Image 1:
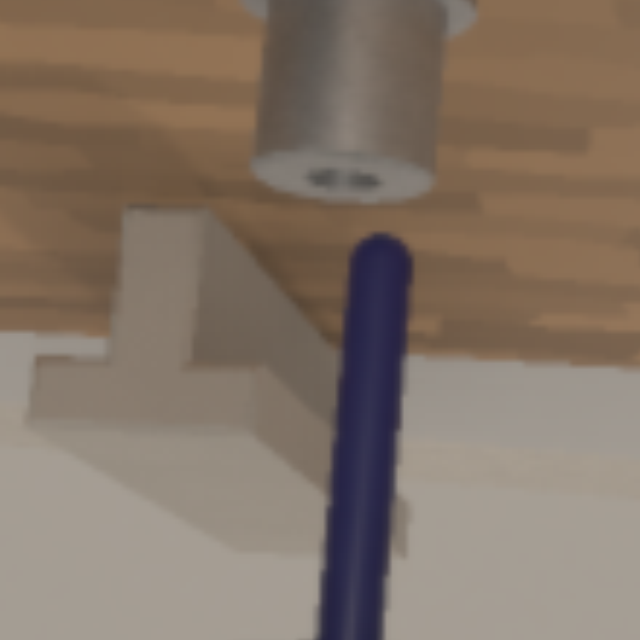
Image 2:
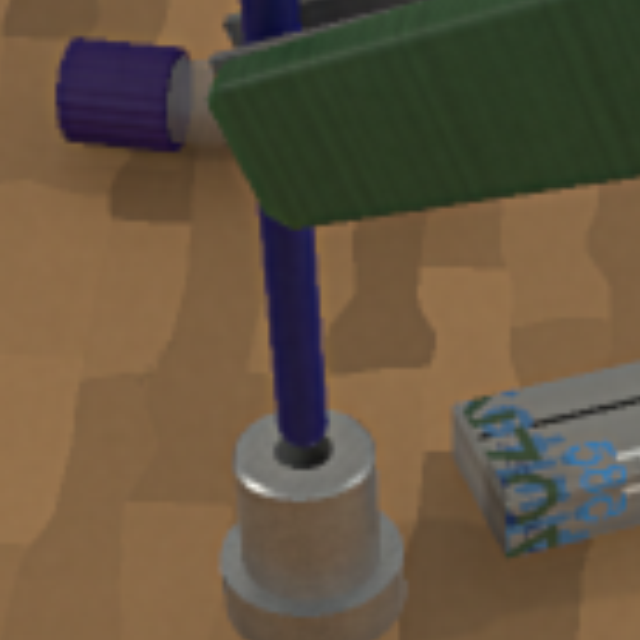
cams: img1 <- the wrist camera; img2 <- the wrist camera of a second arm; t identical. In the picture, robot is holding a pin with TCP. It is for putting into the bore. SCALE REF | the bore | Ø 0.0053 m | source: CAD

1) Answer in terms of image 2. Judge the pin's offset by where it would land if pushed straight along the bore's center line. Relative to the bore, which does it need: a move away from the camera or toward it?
away

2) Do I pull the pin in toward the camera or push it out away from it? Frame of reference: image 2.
Push it out away from the camera, 3 mm.

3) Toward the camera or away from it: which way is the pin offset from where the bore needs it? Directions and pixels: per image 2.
Toward
